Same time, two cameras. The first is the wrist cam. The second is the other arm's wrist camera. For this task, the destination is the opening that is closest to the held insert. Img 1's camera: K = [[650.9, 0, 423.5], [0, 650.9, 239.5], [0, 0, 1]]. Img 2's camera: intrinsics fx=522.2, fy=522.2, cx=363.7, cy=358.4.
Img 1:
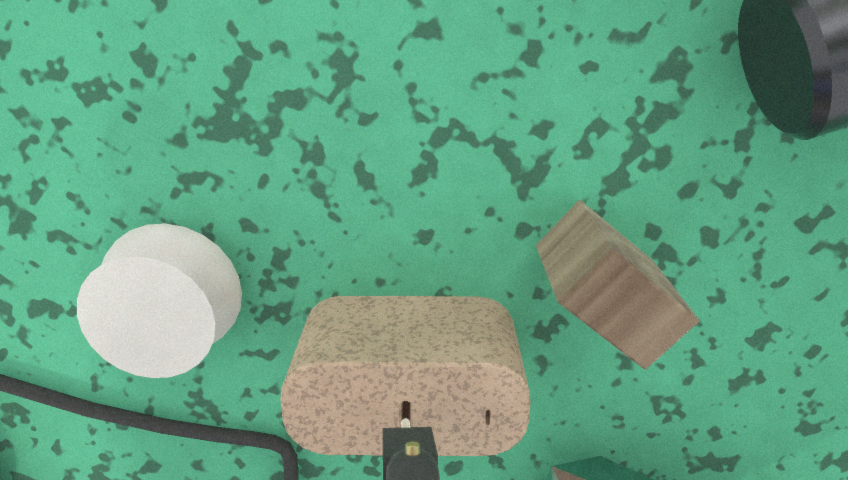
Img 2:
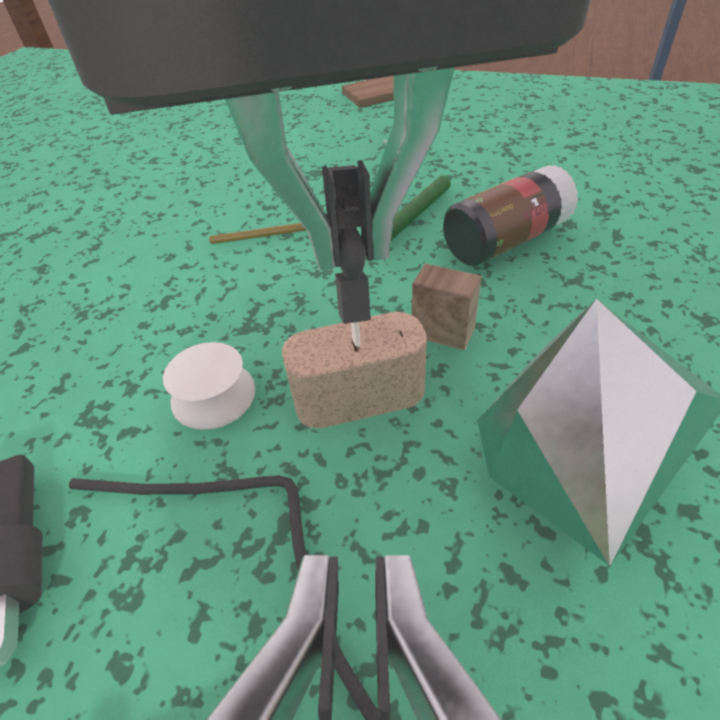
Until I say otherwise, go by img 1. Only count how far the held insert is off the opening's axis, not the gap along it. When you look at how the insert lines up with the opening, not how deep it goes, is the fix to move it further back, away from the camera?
No
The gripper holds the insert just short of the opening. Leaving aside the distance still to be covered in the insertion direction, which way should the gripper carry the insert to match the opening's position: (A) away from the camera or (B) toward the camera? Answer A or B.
B
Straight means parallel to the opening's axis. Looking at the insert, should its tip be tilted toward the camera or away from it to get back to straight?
toward
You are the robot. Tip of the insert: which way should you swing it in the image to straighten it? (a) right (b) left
a
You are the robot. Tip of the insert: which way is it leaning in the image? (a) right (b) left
b
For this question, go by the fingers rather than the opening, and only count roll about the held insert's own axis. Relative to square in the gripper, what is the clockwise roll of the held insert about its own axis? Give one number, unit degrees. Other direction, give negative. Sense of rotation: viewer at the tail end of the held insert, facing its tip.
-0.5
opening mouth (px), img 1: (405, 417)
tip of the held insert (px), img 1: (405, 435)
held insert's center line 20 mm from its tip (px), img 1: (409, 471)
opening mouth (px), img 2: (355, 343)
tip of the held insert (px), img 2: (356, 342)
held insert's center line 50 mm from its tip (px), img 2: (345, 204)
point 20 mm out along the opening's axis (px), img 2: (351, 303)
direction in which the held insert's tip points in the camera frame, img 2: [0.06, 0.90, 0.44]
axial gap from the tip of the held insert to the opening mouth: 3 mm
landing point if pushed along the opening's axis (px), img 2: (357, 348)
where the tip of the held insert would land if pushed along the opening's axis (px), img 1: (406, 426)
